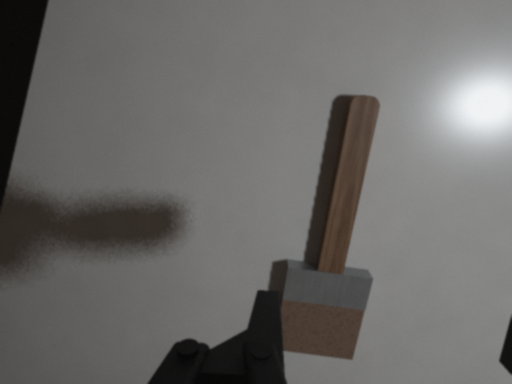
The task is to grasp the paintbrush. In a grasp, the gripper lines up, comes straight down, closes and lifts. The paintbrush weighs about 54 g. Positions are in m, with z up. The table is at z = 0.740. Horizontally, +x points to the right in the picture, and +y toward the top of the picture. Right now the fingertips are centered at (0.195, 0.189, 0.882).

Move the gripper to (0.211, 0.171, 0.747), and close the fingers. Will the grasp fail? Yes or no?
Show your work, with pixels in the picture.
Open fingertips: (294, 220) and (389, 223)
Their height above the table: 0.007 m
Way in: clear.
The fingers overlap it by 0.005 m from their tips.
Width at the pads: 0.019 m
Once gripped, the pads press on it head-on.
Weight: about 54 g
Center of mass: (328, 268), 0.037 m horizontally from the middle of where it's gripped
The pads can hold that.
Answer: No

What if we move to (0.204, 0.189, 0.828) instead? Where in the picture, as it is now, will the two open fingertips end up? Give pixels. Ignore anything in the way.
(294, 245) and (443, 251)

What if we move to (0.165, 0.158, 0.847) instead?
(202, 330) and (359, 337)

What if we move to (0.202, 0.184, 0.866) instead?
(294, 301) and (488, 310)

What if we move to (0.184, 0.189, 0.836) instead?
(248, 252) and (404, 259)
